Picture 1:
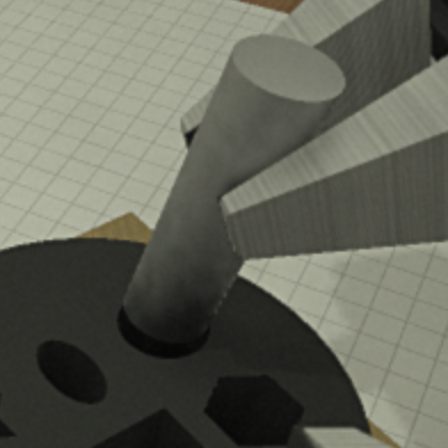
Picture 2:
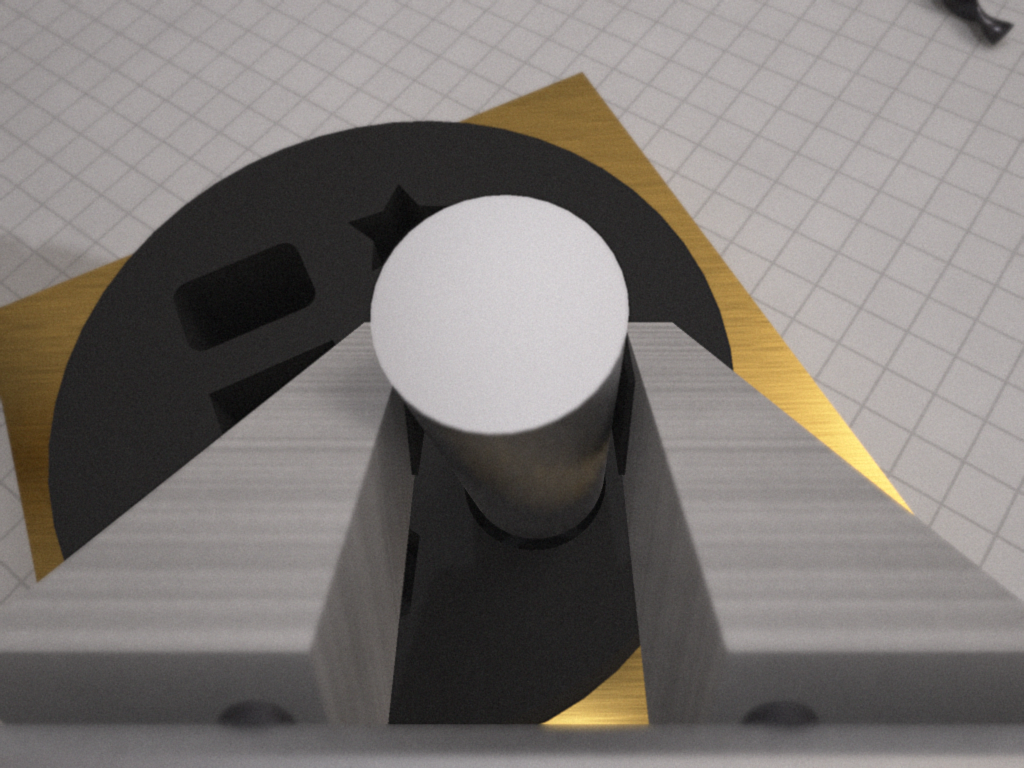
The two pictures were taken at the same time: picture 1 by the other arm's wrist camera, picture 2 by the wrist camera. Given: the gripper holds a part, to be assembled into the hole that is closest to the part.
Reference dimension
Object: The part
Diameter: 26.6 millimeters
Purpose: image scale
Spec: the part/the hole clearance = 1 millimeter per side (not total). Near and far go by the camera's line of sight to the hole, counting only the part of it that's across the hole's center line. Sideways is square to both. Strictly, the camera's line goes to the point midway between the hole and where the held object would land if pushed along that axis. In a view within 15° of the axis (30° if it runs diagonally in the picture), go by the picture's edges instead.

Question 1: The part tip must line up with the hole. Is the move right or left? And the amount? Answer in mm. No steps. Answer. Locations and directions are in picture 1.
0.4 mm right
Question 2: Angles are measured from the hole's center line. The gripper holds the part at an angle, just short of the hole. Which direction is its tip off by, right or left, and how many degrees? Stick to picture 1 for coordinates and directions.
Left, 7 degrees
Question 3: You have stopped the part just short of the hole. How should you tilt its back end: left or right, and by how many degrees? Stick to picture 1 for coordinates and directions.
Left, 7°
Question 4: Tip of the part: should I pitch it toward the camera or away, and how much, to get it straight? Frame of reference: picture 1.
Away, 3°
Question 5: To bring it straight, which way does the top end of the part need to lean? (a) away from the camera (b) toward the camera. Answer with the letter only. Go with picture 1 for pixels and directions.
b
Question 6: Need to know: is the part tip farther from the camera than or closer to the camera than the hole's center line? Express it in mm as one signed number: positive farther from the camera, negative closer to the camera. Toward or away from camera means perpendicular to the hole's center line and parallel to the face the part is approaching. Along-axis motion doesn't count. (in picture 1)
0.4
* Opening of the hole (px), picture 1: (163, 324)
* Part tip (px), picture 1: (166, 310)
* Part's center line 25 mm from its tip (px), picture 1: (198, 246)
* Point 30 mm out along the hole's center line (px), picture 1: (186, 248)
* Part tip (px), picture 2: (535, 469)
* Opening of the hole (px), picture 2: (534, 480)
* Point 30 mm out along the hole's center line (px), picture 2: (526, 420)
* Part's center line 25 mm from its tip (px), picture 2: (528, 437)
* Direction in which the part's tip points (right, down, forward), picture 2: [0.07, 0.32, 0.95]
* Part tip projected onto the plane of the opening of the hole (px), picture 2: (537, 479)
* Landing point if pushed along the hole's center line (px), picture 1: (162, 323)
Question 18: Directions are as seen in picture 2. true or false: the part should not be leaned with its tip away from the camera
true
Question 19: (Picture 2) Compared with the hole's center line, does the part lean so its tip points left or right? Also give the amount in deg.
1° right
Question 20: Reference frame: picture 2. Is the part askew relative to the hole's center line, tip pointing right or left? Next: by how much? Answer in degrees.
1° right
